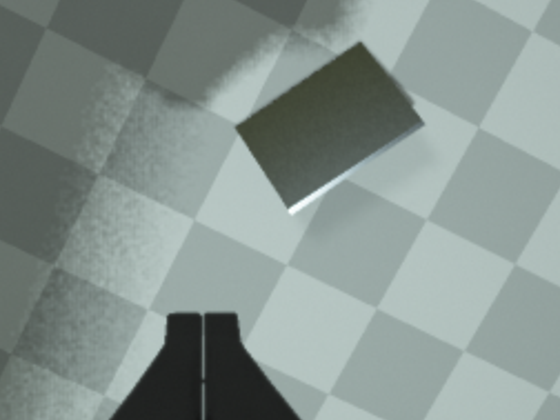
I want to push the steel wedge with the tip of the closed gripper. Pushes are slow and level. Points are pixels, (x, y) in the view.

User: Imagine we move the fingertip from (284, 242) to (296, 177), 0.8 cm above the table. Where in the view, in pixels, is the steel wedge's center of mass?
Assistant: (331, 134)

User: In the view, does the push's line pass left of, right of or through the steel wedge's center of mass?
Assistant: Left of it

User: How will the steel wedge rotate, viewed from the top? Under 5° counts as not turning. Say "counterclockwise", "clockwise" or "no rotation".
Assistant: clockwise
